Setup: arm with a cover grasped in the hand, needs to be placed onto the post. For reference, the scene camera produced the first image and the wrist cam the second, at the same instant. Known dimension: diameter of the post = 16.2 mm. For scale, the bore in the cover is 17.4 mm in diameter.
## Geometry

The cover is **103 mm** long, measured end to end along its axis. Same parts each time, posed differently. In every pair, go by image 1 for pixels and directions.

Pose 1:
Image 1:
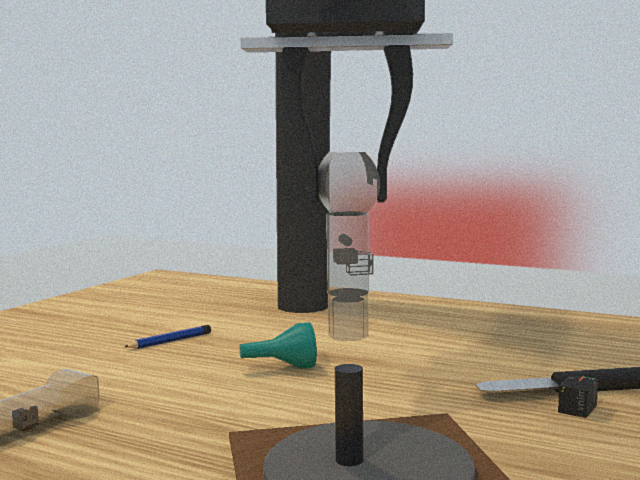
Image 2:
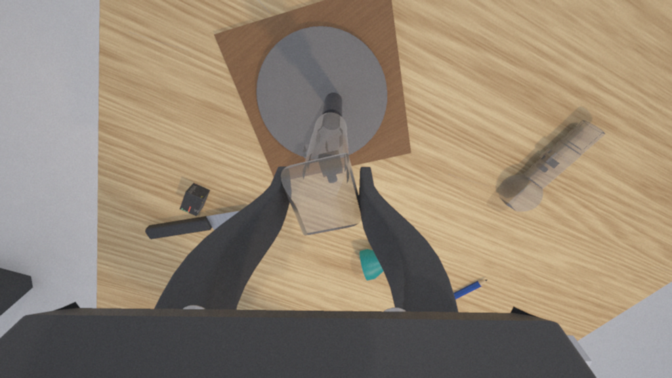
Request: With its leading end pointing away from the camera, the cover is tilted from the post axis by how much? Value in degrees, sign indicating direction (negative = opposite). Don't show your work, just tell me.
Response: 0
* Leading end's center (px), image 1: [348, 335]
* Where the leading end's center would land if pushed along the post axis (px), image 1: [348, 368]

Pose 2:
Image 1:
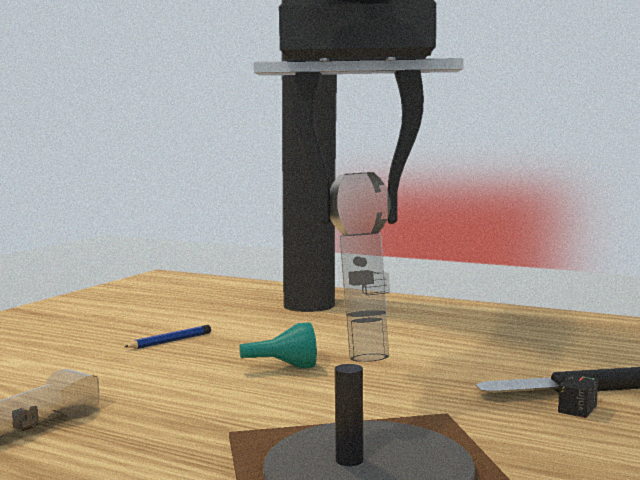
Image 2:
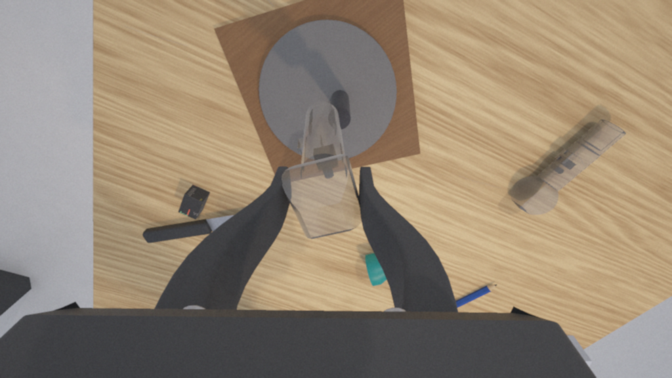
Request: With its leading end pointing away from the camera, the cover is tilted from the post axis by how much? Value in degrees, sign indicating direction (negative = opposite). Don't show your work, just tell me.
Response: -6
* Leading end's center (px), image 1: [369, 357]
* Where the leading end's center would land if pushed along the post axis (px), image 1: [369, 370]

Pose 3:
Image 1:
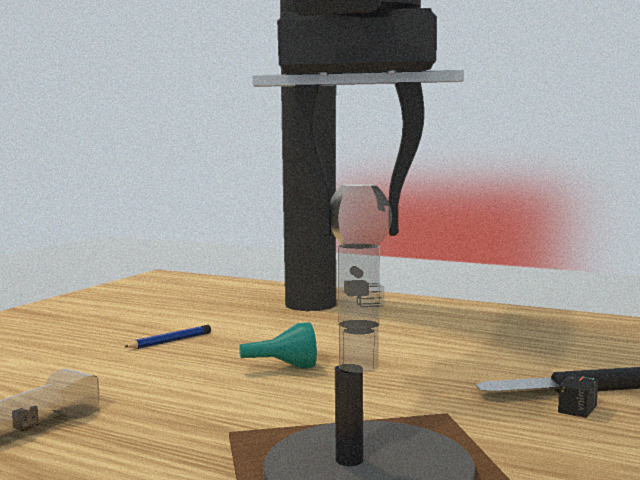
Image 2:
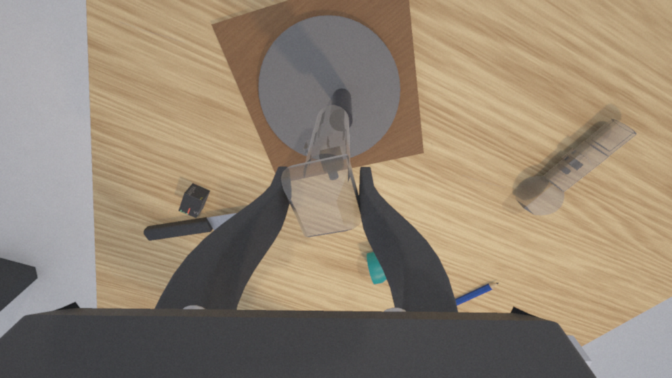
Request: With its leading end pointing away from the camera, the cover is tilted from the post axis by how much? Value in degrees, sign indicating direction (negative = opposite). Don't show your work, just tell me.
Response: -2
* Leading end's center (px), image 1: [358, 367]
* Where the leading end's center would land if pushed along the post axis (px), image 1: [358, 368]

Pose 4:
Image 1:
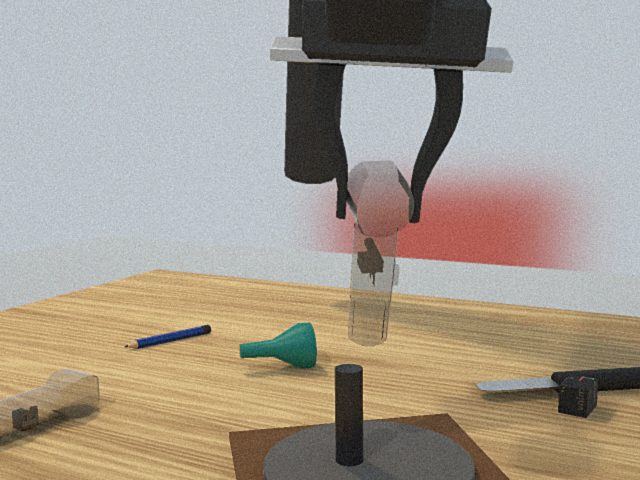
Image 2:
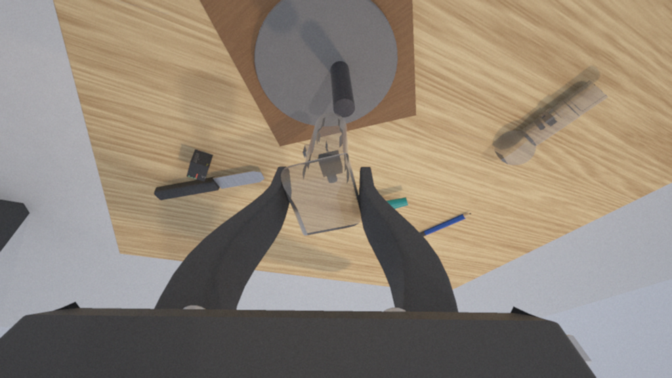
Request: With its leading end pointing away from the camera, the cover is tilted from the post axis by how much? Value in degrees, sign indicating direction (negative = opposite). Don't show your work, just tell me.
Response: +20
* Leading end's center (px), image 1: [367, 335]
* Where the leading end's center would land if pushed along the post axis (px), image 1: [367, 366]

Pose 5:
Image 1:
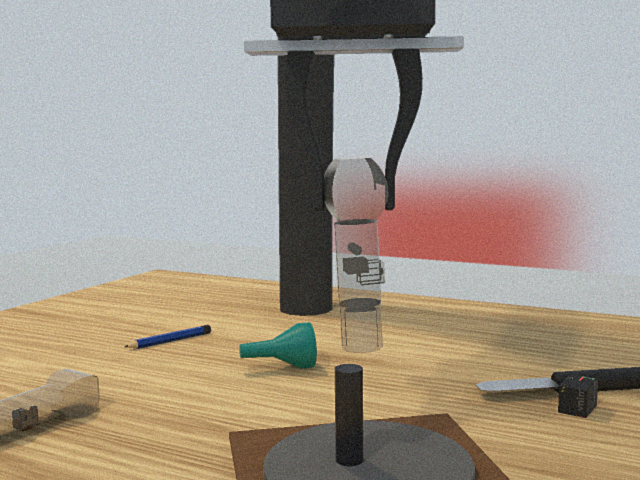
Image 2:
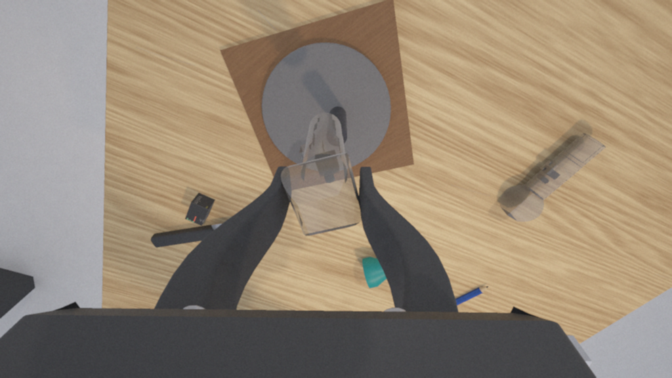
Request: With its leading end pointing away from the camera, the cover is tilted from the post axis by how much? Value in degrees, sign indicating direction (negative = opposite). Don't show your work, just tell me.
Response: 0
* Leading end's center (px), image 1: [362, 347]
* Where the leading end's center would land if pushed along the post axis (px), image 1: [362, 375]

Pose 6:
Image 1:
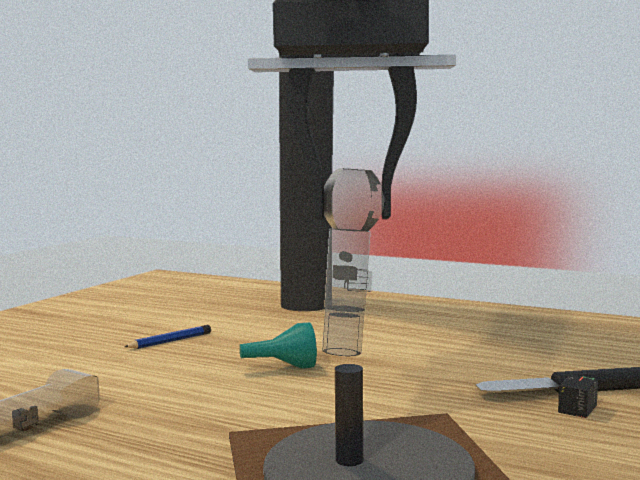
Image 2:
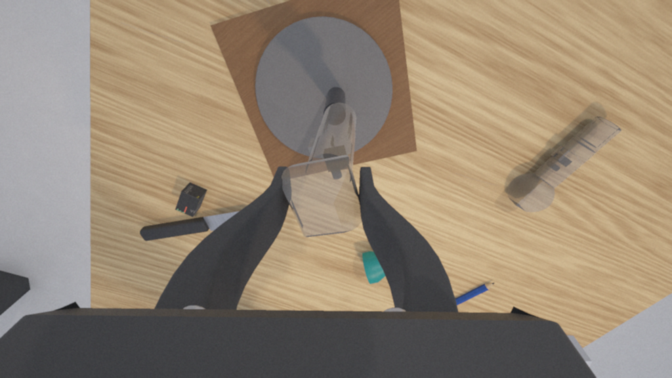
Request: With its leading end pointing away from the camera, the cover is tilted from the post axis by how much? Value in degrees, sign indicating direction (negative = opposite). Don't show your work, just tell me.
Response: -5
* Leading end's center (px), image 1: [341, 352]
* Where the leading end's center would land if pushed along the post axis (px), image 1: [342, 368]
